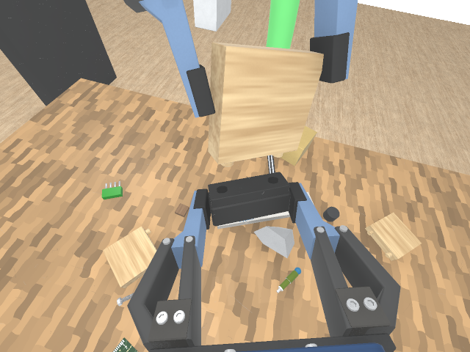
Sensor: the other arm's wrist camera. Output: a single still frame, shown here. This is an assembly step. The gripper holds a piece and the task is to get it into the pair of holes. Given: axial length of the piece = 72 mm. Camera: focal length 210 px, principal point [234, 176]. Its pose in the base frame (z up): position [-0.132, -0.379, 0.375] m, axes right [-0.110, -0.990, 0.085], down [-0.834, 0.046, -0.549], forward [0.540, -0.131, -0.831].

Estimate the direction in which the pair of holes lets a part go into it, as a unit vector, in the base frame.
[-0.39, -0.10, -0.91]
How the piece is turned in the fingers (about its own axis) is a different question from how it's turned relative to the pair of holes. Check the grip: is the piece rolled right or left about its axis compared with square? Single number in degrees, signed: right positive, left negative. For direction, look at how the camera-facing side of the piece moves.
14
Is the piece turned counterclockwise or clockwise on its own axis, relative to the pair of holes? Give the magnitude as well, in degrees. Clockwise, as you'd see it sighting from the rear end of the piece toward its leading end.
15 degrees counterclockwise
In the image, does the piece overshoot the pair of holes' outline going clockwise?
No.
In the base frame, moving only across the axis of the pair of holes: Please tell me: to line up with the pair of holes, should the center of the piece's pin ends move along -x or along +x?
+x
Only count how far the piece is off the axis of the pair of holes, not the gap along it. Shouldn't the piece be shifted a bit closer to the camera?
No
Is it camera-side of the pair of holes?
Yes.
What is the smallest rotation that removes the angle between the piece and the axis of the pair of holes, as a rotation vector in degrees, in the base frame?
[-9, 3, 4]
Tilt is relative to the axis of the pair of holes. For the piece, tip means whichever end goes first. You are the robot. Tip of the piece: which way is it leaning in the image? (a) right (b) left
b
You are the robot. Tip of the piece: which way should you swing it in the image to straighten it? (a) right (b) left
a
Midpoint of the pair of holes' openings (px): [248, 184]
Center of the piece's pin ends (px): [253, 159]
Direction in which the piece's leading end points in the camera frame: [-0.10, 0.81, 0.58]
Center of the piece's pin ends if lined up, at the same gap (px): [247, 157]
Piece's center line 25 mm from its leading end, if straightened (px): [252, 127]
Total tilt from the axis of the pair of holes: 10 degrees
